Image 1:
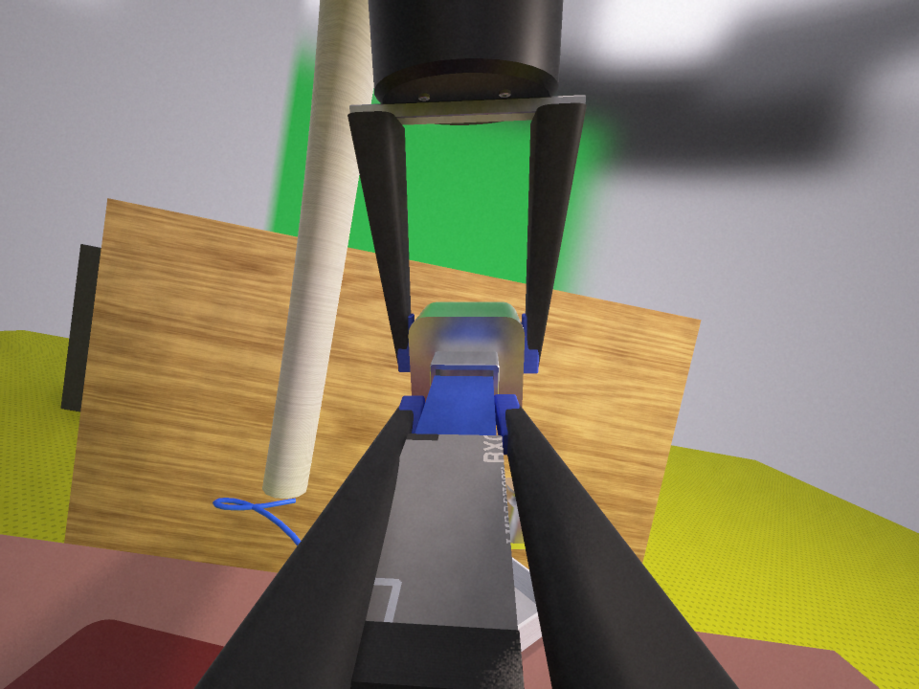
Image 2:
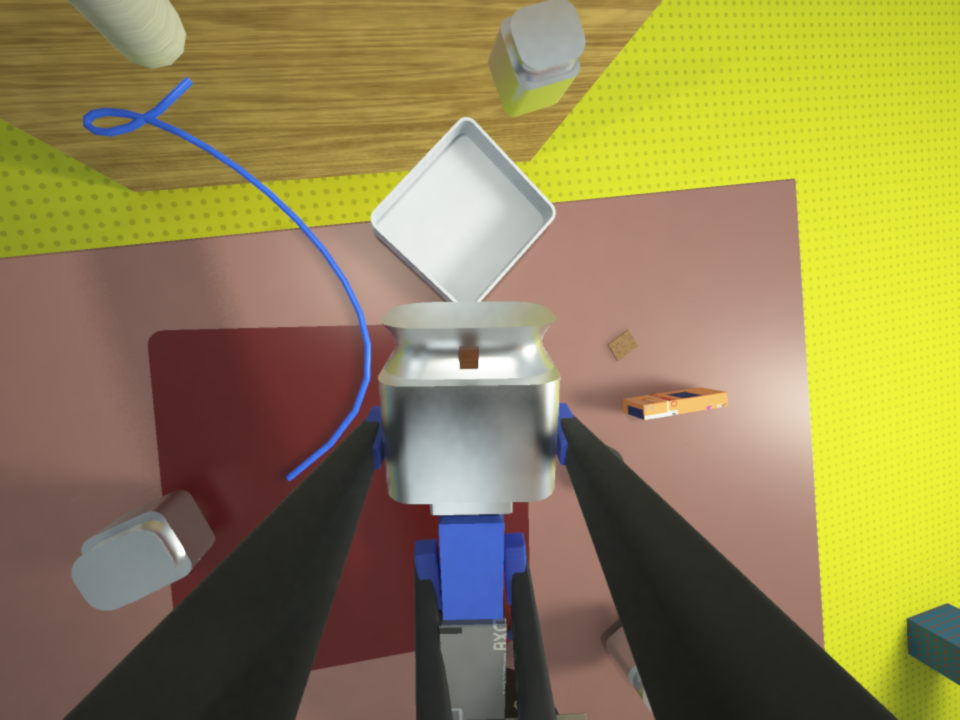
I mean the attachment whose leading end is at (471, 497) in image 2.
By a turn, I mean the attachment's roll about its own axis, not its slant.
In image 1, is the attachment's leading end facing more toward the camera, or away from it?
toward
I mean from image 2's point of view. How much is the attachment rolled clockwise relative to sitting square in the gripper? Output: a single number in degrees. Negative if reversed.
0
